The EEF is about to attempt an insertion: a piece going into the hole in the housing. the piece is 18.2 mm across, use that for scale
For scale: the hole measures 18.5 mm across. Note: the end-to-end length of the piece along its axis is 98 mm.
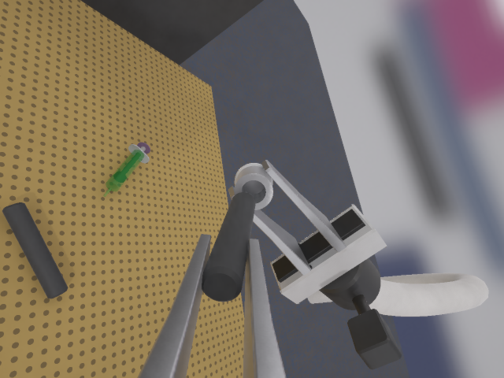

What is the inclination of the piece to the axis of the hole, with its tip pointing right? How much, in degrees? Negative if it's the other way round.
4
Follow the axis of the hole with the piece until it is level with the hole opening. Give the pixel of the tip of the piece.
[243, 202]
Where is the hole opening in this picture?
[253, 192]
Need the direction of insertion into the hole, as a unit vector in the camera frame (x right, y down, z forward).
[0.01, -0.30, 0.95]
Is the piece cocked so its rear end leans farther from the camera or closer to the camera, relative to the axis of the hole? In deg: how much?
1° farther
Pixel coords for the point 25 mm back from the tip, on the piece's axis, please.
[239, 216]
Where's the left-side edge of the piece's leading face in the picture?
[234, 202]
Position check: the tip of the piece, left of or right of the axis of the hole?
left
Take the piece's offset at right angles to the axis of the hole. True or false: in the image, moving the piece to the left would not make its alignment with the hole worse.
False
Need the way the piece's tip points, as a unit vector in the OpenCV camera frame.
[0.07, -0.32, 0.94]
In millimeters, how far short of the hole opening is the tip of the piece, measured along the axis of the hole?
1 mm
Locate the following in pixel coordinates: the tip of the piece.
[243, 202]
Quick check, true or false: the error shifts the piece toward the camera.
False
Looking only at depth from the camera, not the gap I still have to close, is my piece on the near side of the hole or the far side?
It's on the far side.
